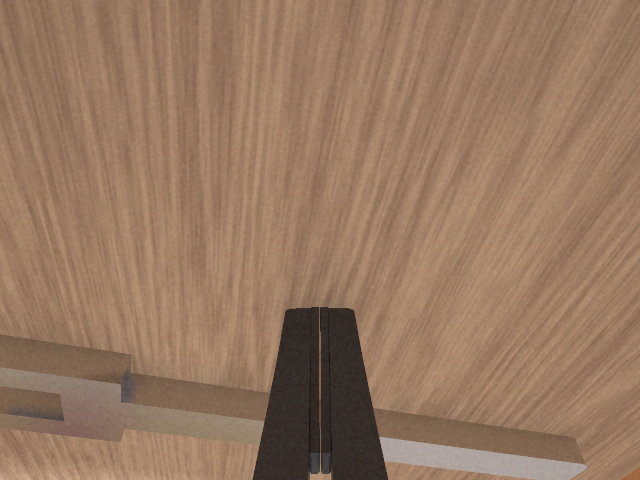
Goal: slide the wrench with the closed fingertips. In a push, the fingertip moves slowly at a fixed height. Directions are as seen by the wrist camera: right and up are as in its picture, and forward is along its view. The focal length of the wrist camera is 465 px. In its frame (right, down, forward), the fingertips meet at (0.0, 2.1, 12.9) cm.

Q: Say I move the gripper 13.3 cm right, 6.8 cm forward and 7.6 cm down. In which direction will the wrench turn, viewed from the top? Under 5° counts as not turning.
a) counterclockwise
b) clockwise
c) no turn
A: c
